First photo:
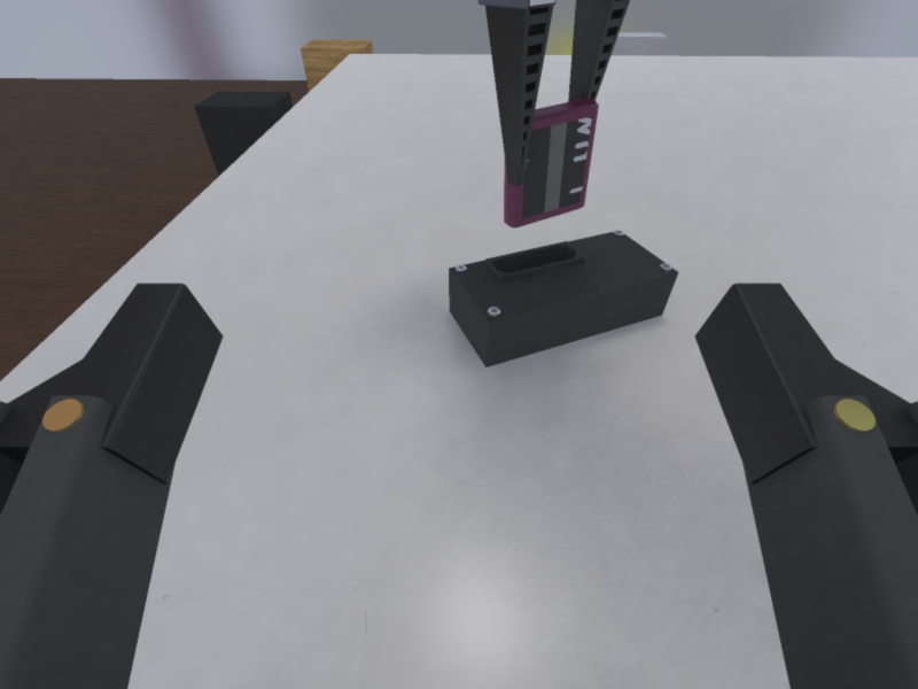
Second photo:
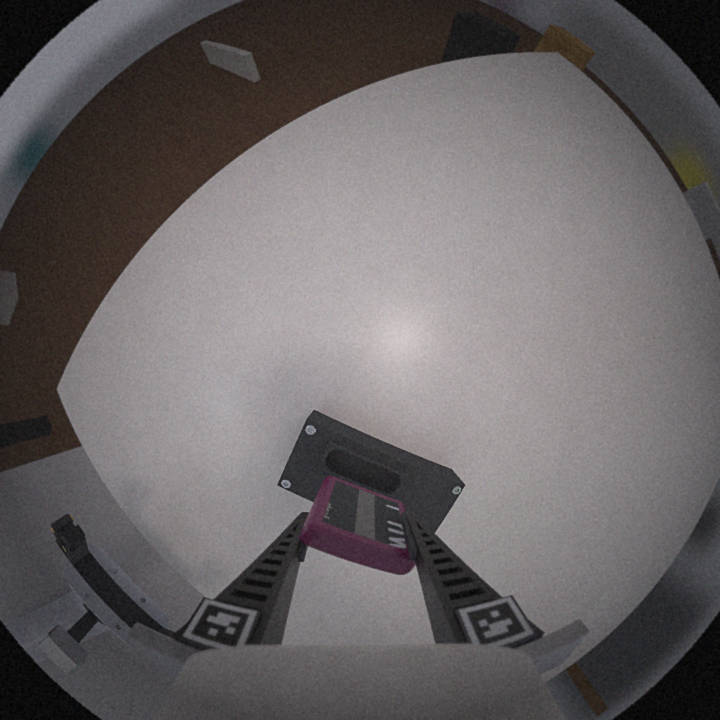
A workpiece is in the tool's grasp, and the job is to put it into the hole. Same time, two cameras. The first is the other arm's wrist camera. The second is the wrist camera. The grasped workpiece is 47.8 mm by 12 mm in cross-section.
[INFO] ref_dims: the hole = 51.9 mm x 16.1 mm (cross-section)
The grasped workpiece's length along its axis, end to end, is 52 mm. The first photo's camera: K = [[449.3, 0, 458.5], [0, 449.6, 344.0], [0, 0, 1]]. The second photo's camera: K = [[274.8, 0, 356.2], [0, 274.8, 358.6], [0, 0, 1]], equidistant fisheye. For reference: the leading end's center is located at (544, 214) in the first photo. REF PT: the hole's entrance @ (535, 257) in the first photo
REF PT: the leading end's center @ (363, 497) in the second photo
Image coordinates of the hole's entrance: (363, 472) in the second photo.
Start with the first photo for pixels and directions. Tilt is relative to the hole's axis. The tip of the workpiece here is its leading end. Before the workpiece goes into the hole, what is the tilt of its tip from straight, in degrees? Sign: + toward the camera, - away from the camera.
-2°
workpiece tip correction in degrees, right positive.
-3
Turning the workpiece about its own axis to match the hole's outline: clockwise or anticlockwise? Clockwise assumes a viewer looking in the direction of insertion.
Clockwise
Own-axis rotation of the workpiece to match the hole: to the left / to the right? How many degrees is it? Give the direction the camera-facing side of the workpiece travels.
3° left
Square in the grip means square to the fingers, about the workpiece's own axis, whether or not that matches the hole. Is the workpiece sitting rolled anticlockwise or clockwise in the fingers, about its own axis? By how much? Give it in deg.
23° clockwise
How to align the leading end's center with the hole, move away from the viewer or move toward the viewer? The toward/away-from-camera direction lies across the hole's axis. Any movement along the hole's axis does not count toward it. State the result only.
Away
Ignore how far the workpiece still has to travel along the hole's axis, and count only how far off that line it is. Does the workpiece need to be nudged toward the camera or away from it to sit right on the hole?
Away from it
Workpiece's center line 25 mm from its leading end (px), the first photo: (548, 168)
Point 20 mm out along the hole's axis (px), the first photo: (539, 226)
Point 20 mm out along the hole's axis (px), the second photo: (364, 486)
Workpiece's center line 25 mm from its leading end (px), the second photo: (361, 520)
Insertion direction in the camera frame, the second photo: [0.00, 0.00, 1.00]
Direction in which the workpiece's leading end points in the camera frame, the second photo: [0.05, 0.03, 1.00]
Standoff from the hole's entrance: 28.2 mm
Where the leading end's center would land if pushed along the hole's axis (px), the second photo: (362, 476)
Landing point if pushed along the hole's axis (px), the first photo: (538, 260)
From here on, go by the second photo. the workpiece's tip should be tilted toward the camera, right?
yes
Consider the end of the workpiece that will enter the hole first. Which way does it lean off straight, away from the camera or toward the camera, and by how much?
Away from the camera, 2°
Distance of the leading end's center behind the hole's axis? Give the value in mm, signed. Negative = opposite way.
2.7
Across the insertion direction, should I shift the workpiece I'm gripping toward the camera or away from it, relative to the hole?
I should shift it toward the camera.
